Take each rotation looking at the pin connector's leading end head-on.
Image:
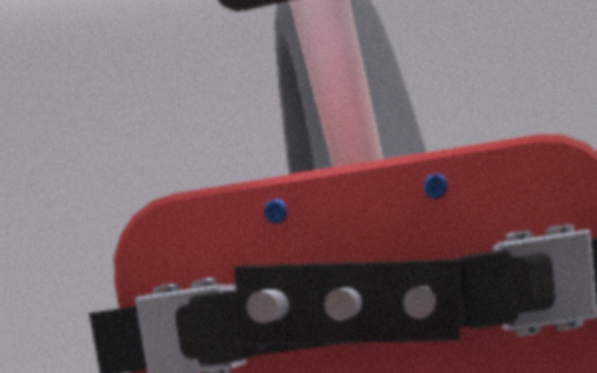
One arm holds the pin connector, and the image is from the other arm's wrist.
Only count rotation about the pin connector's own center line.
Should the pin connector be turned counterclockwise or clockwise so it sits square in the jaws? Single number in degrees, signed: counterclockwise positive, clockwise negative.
7

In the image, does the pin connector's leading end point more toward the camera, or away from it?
Toward
